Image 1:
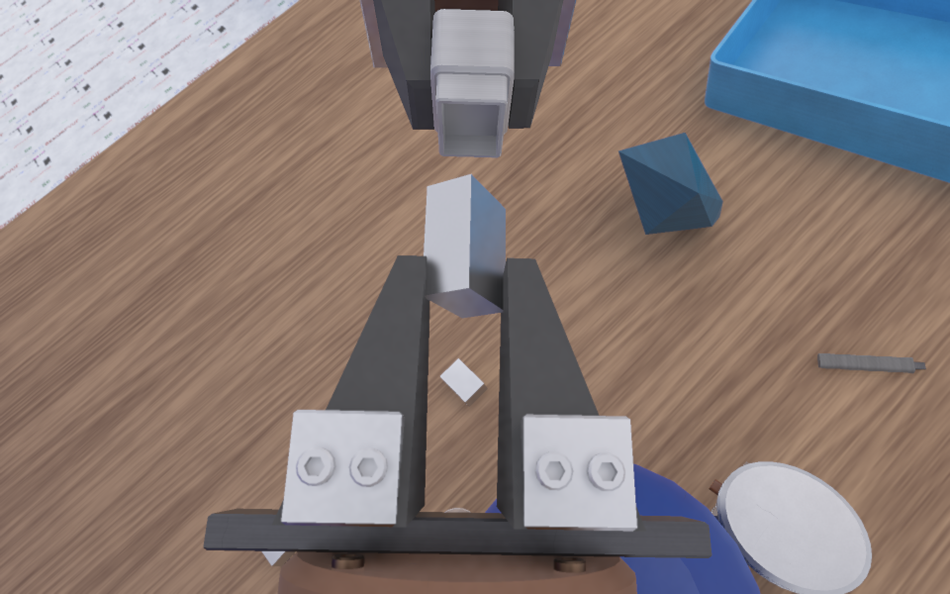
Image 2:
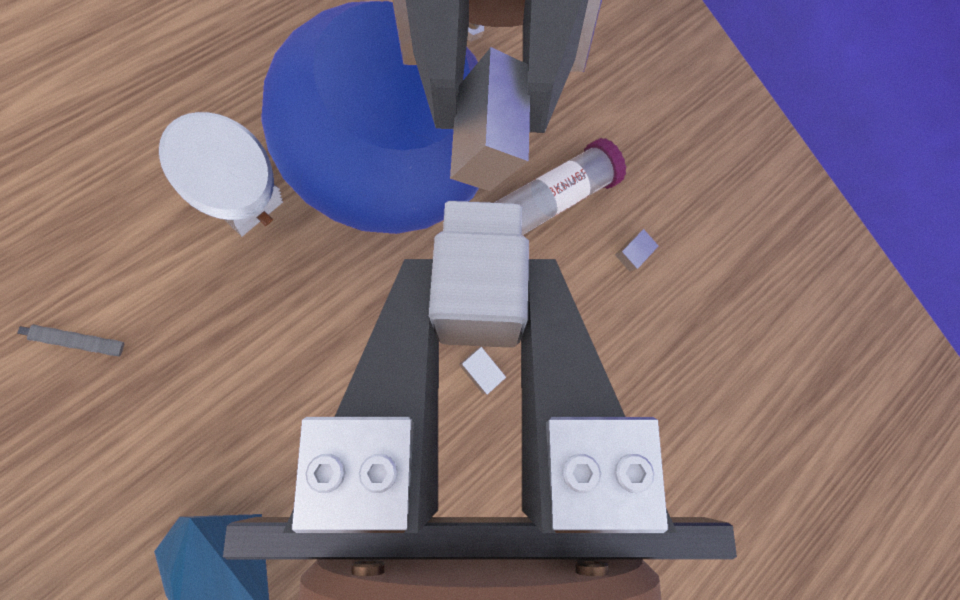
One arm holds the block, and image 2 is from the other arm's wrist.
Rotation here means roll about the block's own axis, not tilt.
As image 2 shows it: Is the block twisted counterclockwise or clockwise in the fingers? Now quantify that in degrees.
30° clockwise
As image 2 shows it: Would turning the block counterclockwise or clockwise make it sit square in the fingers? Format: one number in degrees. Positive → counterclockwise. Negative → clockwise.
30
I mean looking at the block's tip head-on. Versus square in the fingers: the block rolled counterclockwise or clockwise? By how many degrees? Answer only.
30° clockwise
